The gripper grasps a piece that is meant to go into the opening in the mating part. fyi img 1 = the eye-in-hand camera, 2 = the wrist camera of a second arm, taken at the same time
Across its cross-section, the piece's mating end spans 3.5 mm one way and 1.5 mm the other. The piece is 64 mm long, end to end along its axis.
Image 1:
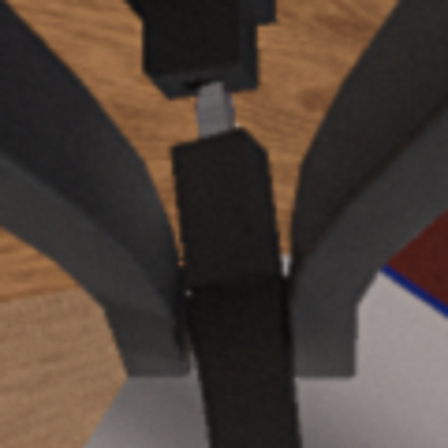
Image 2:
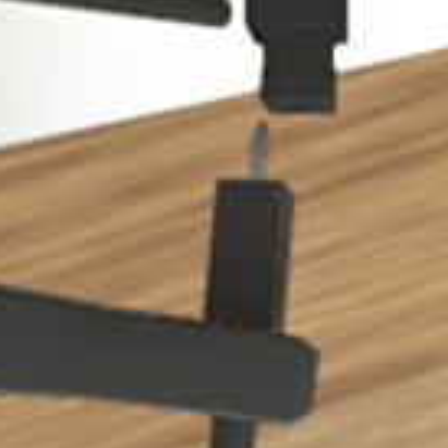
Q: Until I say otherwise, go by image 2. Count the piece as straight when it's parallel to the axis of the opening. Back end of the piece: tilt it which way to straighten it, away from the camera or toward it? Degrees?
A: Away from the camera, 7°
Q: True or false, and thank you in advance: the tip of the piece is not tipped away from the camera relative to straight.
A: False
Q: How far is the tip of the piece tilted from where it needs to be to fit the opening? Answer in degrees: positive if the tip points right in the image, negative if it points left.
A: +5°
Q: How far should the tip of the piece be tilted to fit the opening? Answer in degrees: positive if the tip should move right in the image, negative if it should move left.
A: -5°
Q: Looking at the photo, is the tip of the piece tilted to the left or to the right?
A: To the right.
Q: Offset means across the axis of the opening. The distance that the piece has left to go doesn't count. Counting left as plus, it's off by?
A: 3.5 mm
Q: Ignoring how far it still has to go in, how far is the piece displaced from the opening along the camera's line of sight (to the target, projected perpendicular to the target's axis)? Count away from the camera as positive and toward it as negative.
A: -1.7 mm
